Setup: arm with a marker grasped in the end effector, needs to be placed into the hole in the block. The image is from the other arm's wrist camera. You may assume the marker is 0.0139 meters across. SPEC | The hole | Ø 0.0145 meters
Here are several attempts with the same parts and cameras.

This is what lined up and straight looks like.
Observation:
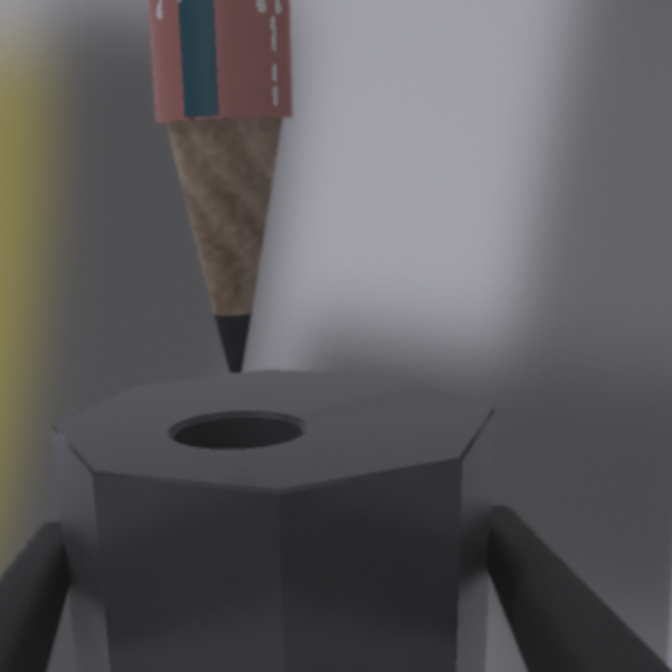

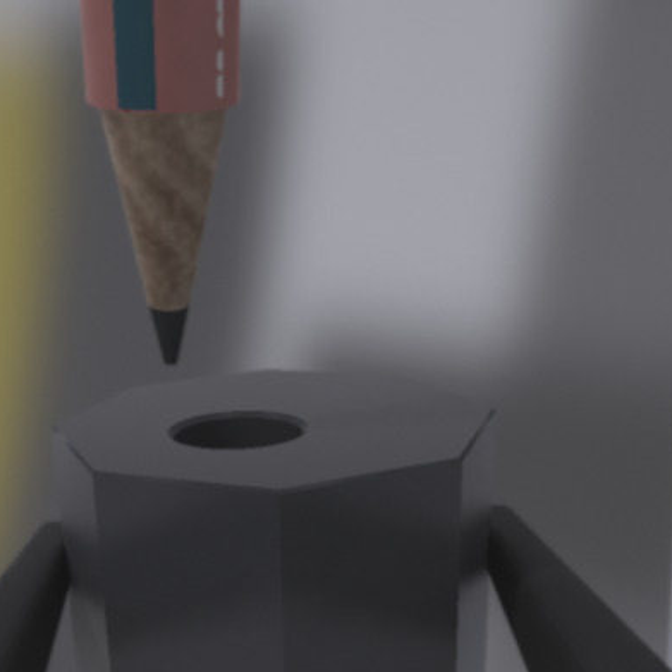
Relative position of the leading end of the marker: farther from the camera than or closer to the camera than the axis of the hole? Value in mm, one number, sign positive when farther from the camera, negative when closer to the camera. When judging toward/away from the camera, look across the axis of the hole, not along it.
-4.7

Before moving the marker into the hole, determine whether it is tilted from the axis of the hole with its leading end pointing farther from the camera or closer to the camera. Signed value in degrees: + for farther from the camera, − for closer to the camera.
12
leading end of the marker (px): [170, 362]

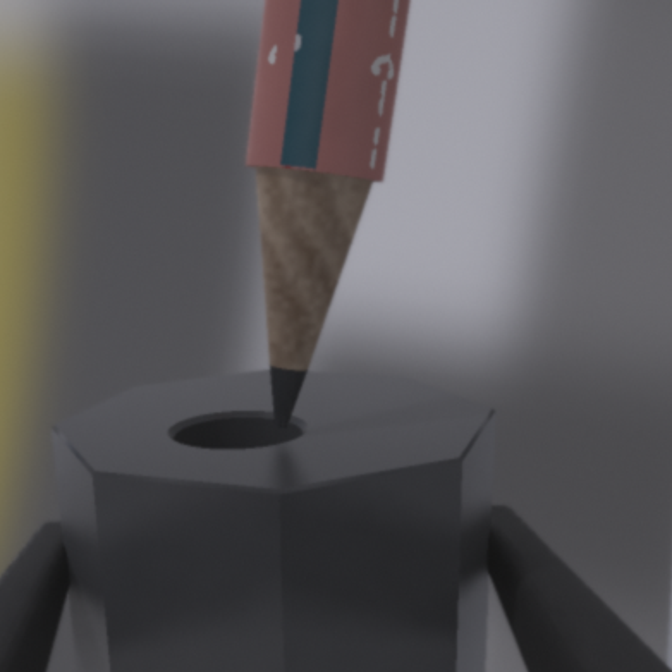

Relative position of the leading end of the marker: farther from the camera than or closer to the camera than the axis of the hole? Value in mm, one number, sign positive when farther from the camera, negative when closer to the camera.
-4.3

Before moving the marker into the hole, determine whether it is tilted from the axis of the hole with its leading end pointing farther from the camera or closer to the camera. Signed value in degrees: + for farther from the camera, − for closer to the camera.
-3
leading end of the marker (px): [280, 426]

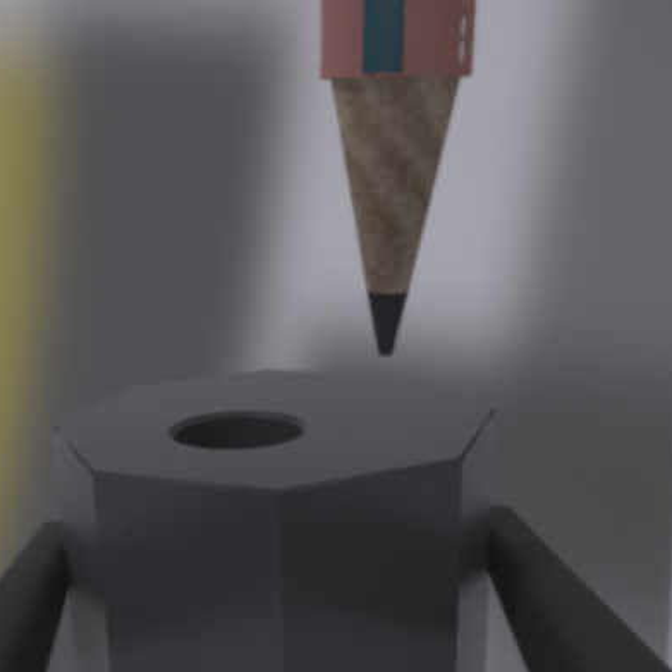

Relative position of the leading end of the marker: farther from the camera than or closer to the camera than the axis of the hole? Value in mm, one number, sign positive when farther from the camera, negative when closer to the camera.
-6.6

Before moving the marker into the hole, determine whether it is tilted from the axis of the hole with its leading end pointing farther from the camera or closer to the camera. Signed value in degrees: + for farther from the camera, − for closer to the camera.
2
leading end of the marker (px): [385, 354]

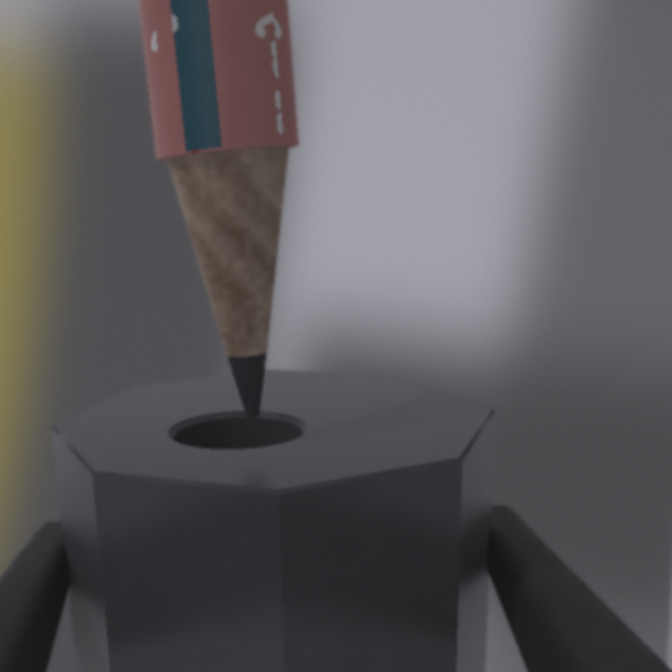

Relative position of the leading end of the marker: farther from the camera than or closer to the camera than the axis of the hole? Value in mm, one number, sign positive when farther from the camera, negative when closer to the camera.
-7.3

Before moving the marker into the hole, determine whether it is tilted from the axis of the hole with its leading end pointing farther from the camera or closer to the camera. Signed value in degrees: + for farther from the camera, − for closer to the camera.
-3
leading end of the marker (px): [252, 415]

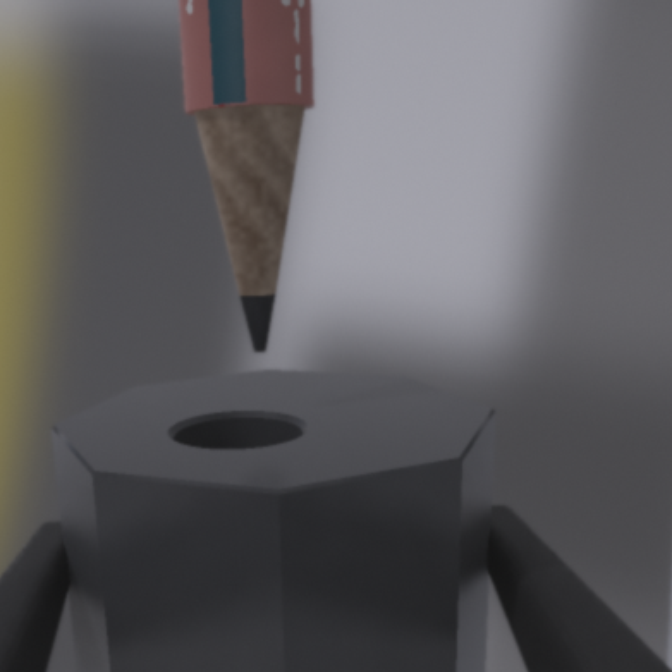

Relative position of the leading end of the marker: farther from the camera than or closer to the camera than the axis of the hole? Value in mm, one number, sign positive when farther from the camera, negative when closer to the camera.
5.4

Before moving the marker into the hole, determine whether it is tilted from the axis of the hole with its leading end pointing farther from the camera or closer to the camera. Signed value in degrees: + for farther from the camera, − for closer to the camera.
-3
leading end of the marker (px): [260, 351]
